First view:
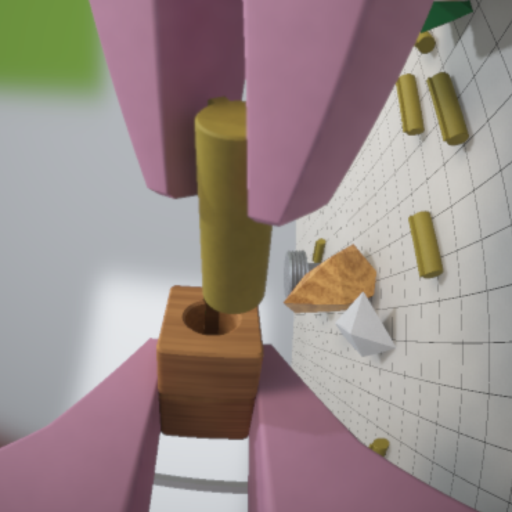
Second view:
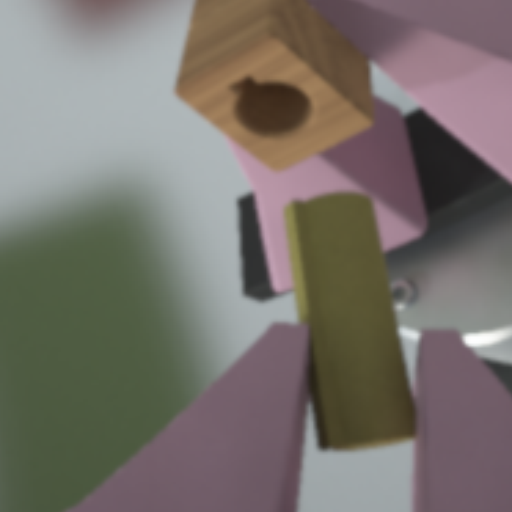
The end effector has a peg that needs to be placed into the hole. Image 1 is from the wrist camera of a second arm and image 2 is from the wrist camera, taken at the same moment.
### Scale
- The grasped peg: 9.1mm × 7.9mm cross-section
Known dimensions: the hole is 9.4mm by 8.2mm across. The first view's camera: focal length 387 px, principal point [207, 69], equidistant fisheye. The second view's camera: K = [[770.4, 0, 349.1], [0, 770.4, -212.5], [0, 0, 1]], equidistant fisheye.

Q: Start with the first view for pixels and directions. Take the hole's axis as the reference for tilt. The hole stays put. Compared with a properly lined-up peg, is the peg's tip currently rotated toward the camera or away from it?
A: The tip is rotated 16° away from the camera.

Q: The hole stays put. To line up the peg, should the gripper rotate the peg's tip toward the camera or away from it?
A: Rotate the tip 16° toward the camera.

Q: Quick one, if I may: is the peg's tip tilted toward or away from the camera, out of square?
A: Away

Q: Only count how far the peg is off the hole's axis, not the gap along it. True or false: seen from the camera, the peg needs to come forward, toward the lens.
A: False

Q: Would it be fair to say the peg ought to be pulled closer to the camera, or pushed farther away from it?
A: pushed

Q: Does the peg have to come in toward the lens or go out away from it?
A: out

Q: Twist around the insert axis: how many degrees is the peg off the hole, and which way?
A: 24°, counterclockwise

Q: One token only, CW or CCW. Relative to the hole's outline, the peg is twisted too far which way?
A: CCW

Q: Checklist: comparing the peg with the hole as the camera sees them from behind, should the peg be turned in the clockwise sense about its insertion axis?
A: Yes

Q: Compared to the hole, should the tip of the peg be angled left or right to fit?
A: Left.

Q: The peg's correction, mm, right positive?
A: -2.7 mm
